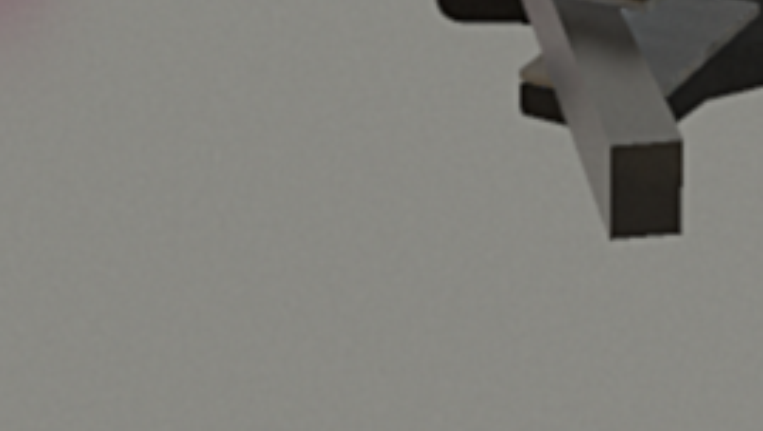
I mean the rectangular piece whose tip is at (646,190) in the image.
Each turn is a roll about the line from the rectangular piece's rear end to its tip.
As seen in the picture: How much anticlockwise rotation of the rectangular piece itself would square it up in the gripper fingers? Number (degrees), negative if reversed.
2
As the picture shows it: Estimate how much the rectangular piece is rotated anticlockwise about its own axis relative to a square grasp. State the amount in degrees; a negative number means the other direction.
-2
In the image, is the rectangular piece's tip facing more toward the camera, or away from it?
Toward
